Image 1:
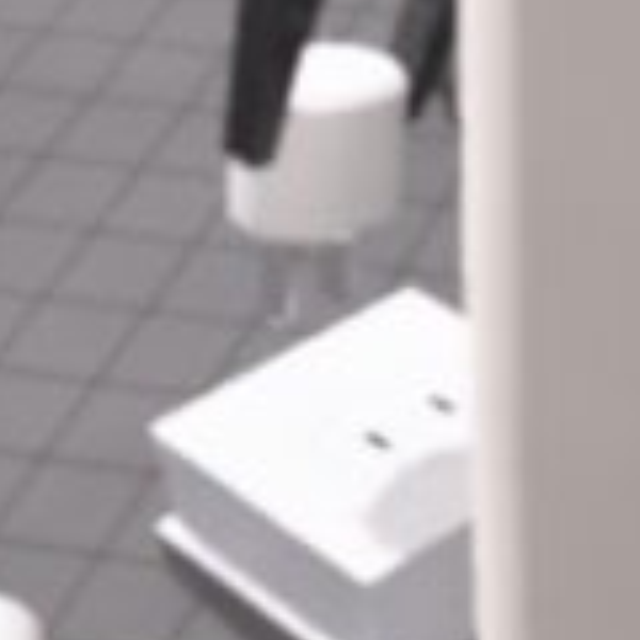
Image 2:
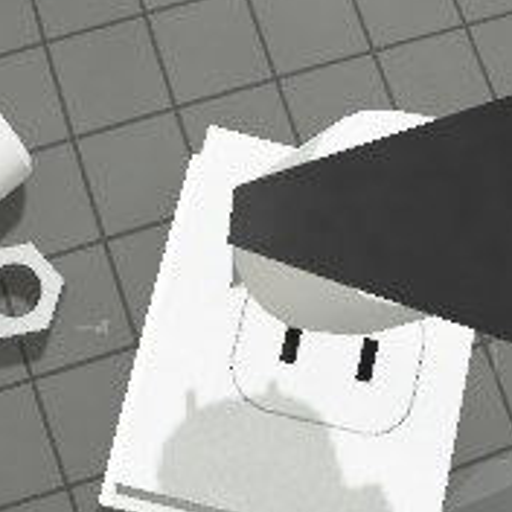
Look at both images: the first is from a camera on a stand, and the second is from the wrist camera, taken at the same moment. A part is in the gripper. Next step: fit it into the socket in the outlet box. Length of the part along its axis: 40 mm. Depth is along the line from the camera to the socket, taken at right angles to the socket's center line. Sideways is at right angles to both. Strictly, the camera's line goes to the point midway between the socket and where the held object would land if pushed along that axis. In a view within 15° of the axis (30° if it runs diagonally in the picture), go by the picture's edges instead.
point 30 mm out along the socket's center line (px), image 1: (376, 265)
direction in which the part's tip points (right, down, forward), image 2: [-0.47, 0.25, 0.85]
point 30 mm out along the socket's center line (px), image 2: (367, 303)
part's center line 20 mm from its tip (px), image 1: (313, 190)
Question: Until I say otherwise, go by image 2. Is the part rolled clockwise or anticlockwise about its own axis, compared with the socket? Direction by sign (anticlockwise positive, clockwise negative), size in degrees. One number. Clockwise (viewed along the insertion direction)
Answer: +13
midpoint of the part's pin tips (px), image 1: (304, 309)
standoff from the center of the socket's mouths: 27.7 mm
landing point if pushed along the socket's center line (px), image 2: (255, 320)
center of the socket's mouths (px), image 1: (409, 422)
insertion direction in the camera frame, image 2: [-0.20, 0.35, 0.91]
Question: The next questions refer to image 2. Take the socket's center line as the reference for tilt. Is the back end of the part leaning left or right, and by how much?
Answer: Right, 16°
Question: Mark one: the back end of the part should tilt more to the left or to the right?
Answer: left
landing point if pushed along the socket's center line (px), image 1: (337, 455)
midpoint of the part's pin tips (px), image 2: (277, 272)
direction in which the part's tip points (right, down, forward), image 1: [-0.12, 0.96, 0.26]
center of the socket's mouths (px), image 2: (329, 350)
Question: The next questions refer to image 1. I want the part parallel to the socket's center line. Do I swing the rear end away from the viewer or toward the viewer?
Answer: toward
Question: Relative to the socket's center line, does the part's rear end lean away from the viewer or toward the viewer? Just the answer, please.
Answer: away
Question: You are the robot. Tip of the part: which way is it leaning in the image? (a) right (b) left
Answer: b
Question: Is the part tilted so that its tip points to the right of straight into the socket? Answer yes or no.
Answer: no
